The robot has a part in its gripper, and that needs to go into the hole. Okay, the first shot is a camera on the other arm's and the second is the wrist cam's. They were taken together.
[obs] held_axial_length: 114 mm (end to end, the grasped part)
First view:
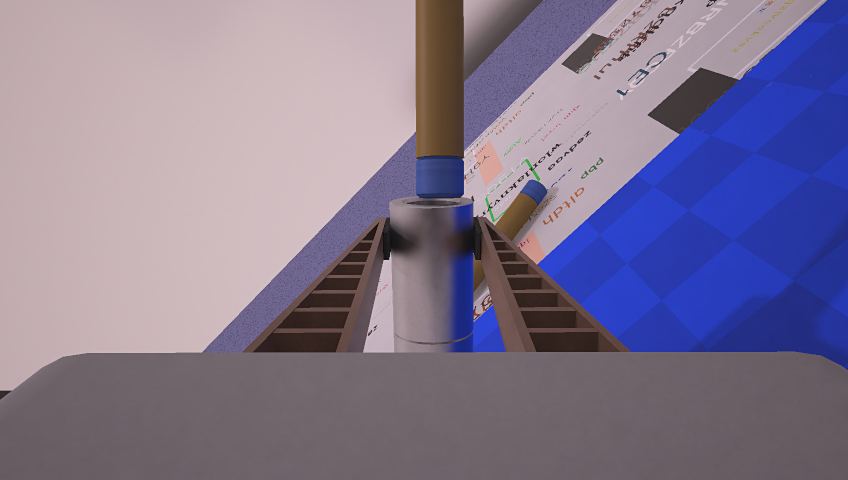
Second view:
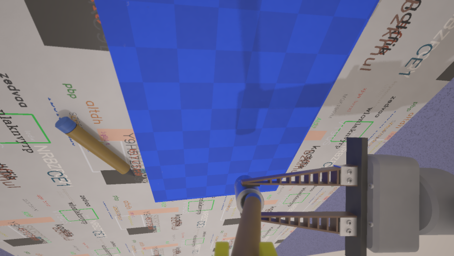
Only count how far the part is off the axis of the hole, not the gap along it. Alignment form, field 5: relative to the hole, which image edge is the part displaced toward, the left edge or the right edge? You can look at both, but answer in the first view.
Right edge

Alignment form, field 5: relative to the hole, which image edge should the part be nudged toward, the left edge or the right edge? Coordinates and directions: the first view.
Left edge

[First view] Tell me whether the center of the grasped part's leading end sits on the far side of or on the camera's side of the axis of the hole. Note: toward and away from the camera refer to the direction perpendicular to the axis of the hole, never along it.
camera's side

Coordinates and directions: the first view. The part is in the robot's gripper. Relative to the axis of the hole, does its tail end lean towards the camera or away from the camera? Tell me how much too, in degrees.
away, 10 degrees
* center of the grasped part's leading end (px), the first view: (440, 197)
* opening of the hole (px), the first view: (431, 200)
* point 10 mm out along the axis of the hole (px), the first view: (430, 166)
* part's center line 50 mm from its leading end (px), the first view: (439, 23)
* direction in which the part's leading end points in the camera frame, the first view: [0.00, 1.00, 0.04]
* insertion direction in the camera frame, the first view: [0.02, 0.98, 0.20]
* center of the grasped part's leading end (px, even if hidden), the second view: (253, 200)
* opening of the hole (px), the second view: (250, 202)
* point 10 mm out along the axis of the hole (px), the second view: (251, 207)
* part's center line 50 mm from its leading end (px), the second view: (249, 225)
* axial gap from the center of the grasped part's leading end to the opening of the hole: 1 mm
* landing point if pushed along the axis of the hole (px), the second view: (253, 200)
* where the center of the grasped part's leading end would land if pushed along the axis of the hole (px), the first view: (440, 201)
